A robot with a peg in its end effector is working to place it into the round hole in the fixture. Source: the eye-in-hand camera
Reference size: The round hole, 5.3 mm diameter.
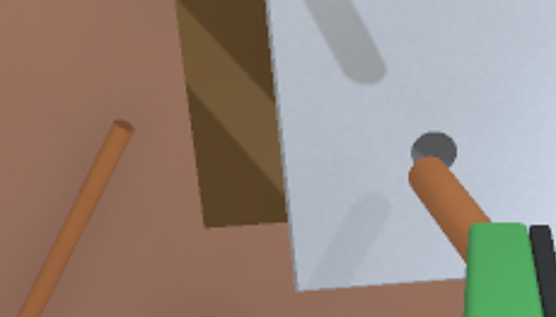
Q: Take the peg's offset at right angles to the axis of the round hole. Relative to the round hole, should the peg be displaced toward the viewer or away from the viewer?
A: Away from the viewer
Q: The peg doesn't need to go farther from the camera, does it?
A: Yes, it does.
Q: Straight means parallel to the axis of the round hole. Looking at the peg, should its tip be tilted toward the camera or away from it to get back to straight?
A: toward
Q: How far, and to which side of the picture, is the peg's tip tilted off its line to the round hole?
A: 11.8° to the left
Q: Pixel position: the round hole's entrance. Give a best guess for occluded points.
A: (434, 152)
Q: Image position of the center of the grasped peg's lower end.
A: (427, 175)
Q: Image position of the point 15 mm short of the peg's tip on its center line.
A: (465, 225)
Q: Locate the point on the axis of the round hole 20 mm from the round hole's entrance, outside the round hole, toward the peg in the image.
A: (448, 237)
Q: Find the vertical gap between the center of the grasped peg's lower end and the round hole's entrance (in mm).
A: 9.2 mm
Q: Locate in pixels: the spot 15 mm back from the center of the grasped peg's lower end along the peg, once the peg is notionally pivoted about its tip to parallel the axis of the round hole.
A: (437, 242)
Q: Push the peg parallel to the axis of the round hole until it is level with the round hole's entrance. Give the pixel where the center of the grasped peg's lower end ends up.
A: (422, 138)
